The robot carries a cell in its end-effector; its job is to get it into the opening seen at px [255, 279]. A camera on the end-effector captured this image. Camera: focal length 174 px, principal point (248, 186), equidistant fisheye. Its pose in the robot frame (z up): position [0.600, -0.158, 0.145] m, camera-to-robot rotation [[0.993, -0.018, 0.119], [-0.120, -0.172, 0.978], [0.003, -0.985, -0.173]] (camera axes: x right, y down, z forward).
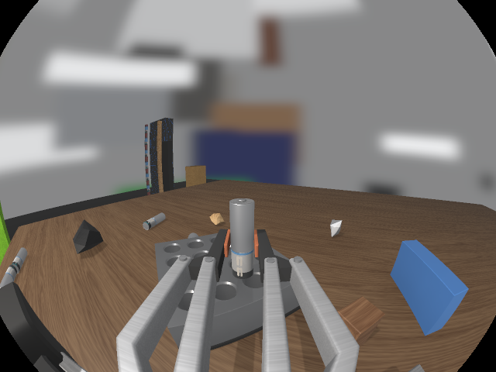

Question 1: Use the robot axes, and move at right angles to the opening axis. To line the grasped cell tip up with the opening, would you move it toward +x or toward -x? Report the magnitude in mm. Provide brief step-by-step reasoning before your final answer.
Move to the right ≈ 10.7 mm, along [0.99, -0.13, 0.00]
Move further from the camera ≈ -6.3 mm, along [0.13, 0.99, 0.00]
x: 10.7 × 0.99 + -6.3 × 0.13 = 9.8 mm
=> +x, 9.8 mm
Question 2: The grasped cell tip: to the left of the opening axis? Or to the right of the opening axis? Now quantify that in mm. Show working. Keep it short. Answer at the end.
Tip at (242, 272), opening at (255, 279)
Gap along the axis ≈ 2.7 mm
Pushed straight in, it lands at (242, 275)
Its miss has a component of 12.5 px to the left
Scale that way ≈ 1.17 px/mm
Offset = 12.5 / 1.17 = 10.7 mm
=> left, 10.7 mm
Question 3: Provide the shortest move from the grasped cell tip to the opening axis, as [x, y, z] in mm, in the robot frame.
[9.8, -7.6, 0.0]
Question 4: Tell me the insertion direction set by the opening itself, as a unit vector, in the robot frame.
[0.00, 0.00, -1.00]
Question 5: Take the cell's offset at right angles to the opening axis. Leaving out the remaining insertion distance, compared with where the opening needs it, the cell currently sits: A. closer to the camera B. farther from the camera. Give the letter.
B
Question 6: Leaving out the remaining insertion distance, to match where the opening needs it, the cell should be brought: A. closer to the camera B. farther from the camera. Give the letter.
A
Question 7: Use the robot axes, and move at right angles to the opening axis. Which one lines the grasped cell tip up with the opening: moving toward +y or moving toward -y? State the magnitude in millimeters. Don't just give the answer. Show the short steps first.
Move to the right ≈ 10.7 mm, along [0.99, -0.13, 0.00]
Move further from the camera ≈ -6.3 mm, along [0.13, 0.99, 0.00]
y: 10.7 × -0.13 + -6.3 × 0.99 = -7.6 mm
=> -y, 7.6 mm
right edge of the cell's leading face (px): (253, 272)
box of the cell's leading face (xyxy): [232, 266, 253, 279]
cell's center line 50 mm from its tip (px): (242, 220)
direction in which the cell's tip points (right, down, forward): [0.00, 0.98, 0.17]
